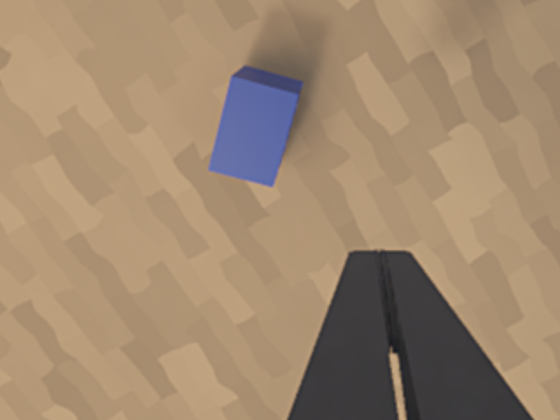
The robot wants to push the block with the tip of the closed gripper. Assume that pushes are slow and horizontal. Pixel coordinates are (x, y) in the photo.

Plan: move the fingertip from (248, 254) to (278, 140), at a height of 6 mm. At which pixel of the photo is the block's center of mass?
(258, 123)

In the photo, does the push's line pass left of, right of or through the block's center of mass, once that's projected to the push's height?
Right of it

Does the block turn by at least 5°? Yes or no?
Yes
